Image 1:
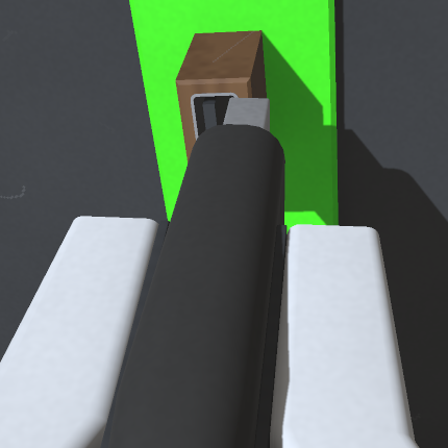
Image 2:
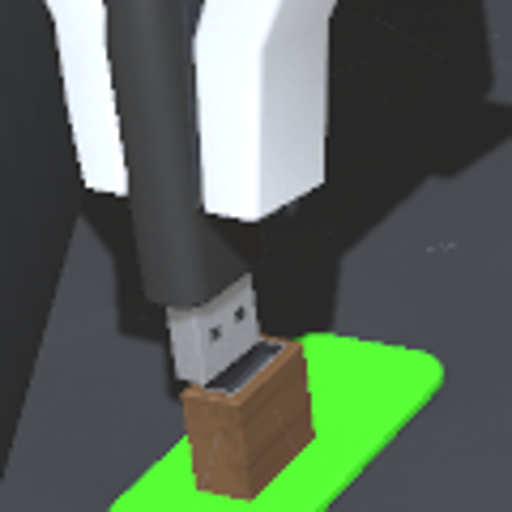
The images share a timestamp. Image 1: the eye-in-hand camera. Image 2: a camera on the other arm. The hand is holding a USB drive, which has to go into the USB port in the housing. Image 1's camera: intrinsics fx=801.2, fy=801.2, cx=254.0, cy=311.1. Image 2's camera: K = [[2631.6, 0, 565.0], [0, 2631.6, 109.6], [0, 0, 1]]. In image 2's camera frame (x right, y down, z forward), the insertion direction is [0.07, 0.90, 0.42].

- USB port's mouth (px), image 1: (219, 145)
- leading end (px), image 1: (250, 145)
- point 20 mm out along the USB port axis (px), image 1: (193, 243)
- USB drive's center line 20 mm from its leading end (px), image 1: (231, 244)
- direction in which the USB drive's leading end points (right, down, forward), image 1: [0.09, -0.63, 0.77]
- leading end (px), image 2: (219, 360)
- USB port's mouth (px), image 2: (243, 366)
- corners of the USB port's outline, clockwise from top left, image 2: (201, 386), (252, 339), (284, 345), (233, 393)
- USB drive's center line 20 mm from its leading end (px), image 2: (198, 219)
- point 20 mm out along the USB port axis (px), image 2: (224, 225)
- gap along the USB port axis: 0.02 cm
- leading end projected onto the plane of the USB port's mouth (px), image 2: (219, 361)
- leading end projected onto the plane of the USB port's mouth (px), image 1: (250, 145)
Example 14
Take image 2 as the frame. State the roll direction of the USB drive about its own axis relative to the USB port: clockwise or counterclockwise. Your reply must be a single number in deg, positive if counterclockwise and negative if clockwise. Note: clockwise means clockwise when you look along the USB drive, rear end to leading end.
-4
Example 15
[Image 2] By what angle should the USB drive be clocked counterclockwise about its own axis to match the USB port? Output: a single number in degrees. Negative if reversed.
4
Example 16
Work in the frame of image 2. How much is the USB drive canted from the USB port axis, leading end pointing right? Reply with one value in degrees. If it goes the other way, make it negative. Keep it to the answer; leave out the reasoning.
0
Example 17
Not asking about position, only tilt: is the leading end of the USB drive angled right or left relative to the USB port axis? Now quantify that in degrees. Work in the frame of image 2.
0°
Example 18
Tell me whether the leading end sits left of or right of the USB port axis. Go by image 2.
left
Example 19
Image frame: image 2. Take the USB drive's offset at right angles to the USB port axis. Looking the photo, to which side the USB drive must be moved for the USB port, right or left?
Right
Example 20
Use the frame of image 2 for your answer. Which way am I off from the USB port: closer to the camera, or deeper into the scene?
Deeper into the scene.
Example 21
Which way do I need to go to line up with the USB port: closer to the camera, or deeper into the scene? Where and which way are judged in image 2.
Closer to the camera.
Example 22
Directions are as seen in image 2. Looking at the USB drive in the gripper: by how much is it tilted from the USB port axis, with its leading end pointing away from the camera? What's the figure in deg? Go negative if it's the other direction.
0
